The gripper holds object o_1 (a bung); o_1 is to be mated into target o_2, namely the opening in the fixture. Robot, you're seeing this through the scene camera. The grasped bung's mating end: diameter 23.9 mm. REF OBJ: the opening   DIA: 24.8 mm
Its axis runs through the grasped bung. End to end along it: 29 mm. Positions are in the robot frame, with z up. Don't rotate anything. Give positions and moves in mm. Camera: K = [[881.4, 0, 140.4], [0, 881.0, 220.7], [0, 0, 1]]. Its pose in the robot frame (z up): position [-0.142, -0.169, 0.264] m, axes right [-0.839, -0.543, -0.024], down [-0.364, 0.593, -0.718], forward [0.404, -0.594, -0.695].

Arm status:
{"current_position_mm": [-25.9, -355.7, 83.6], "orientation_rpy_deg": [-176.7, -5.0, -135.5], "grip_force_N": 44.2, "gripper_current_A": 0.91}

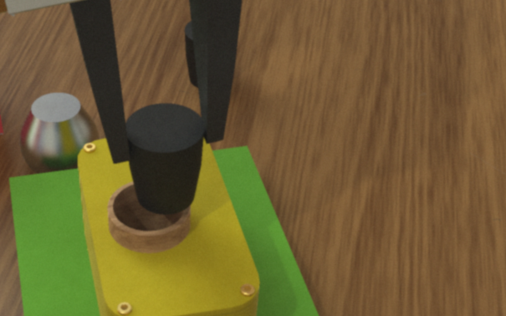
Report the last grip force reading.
44.2 N
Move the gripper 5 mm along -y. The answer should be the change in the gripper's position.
[0.0, -5.0, 0.0]
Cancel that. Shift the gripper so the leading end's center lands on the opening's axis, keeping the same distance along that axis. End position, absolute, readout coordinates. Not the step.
[-21.8, -351.3, 83.6]
